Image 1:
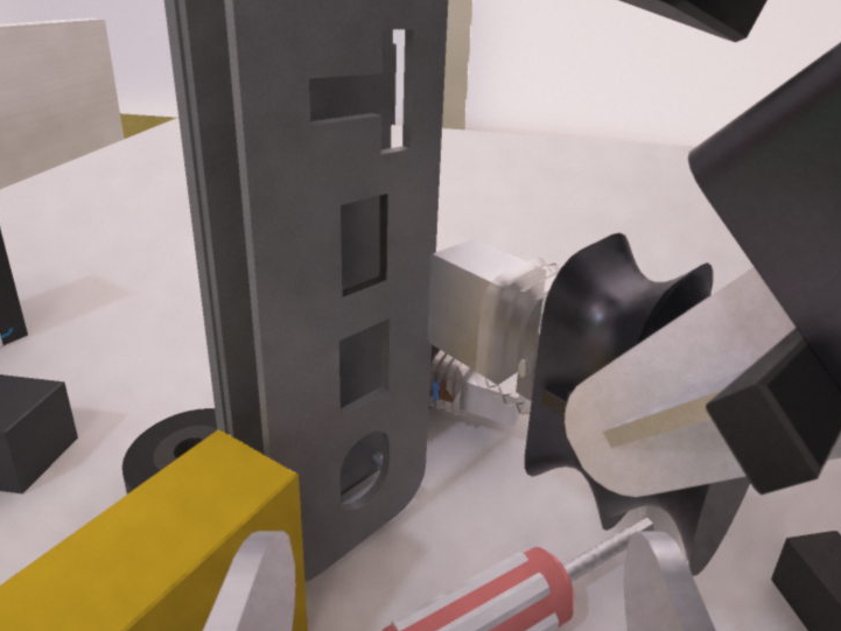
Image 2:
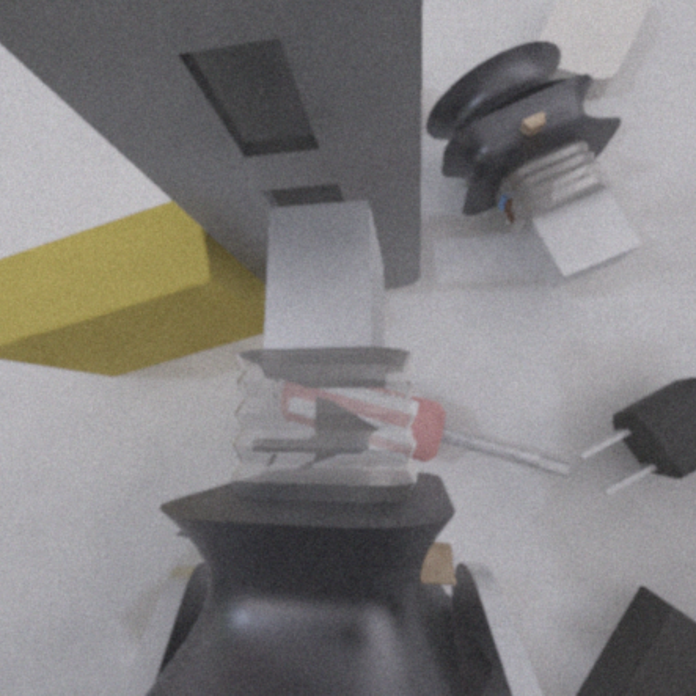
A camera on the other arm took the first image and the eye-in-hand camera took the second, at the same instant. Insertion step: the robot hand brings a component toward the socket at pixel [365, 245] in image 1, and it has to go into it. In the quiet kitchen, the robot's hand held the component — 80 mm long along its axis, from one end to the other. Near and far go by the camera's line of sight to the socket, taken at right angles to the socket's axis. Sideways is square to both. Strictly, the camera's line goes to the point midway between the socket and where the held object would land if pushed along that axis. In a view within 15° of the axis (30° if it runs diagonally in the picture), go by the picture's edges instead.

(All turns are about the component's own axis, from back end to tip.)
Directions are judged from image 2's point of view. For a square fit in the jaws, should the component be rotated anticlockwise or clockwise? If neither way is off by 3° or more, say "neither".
Clockwise
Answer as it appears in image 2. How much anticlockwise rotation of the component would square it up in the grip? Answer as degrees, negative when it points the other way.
-10.8
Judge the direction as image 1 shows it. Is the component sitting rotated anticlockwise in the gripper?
Yes
